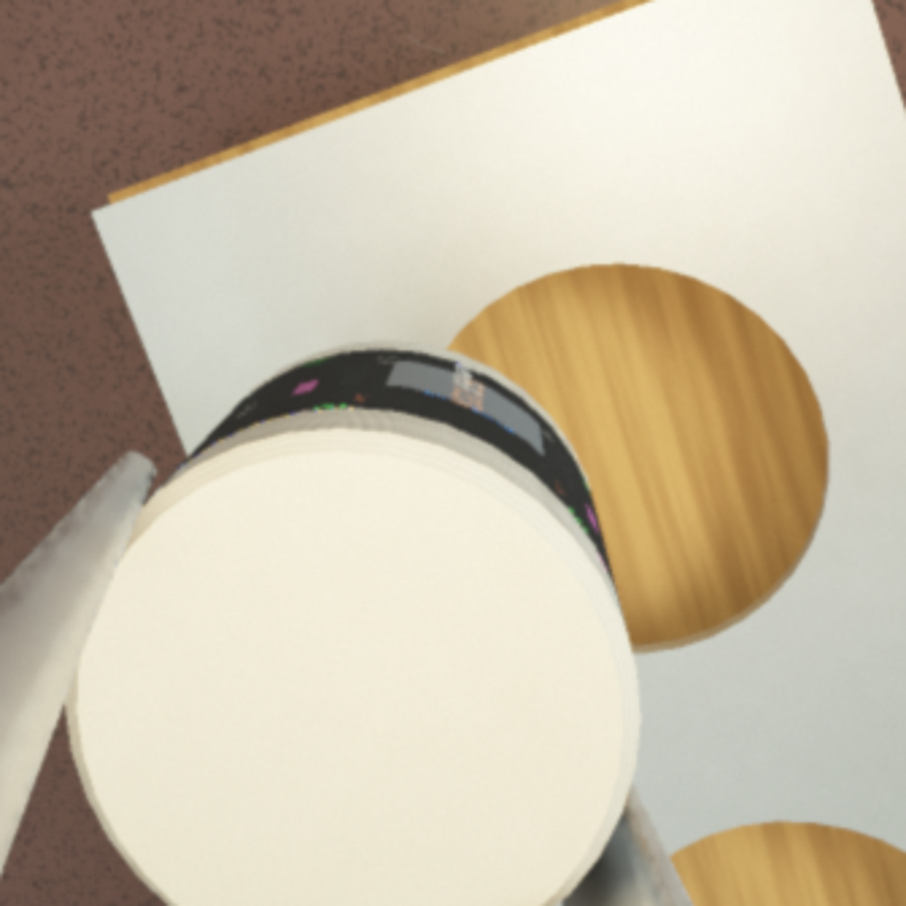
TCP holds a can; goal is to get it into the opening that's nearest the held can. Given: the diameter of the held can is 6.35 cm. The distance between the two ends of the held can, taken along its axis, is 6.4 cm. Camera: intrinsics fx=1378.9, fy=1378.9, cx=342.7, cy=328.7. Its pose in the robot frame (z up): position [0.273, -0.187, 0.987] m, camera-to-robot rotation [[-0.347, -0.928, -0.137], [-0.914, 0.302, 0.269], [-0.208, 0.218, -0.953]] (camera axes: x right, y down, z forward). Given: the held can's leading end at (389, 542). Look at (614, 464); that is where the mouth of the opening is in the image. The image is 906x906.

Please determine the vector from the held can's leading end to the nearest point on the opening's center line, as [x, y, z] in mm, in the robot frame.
[-9.9, -31.7, 0.0]
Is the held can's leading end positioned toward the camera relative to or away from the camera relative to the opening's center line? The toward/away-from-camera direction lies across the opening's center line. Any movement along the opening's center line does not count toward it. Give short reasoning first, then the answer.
Leading end at (389, 542), opening at (614, 464)
Gap along the axis ≈ 39.1 mm
Pushed straight in, it lands at (427, 463)
Its miss has a component of 49.8 px away from the camera
Scale that way ≈ 5.32 px/mm
Offset = 49.8 / 5.32 = 9.4 mm
Answer: Away
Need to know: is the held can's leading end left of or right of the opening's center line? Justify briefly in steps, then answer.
Leading end at (389, 542), opening at (614, 464)
Gap along the axis ≈ 39.1 mm
Pushed straight in, it lands at (427, 463)
Its miss has a component of 180.5 px left
Scale that way ≈ 5.67 px/mm
Offset = 180.5 / 5.67 = 31.8 mm
Answer: Left
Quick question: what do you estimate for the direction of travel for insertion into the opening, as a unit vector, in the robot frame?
[0.00, 0.00, -1.00]
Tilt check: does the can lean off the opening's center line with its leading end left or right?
Left
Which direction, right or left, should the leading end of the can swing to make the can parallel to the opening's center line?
Right
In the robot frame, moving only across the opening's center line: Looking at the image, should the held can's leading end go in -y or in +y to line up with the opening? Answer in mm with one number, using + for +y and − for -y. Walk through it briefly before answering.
Move right ≈ 31.8 mm, along [-0.56, -0.83, 0.00]
Move away from the camera ≈ -9.4 mm, along [-0.83, 0.56, 0.00]
y: 31.8 × -0.83 + -9.4 × 0.56 = -31.7 mm
Answer: -31.7
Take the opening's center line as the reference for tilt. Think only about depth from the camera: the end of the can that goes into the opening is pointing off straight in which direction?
Away from the camera
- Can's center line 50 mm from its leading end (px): (356, 669)
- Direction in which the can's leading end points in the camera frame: [0.11, -0.15, 0.98]
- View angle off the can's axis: 18°
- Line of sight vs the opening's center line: 18°
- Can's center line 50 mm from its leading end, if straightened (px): (315, 695)
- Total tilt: 7°
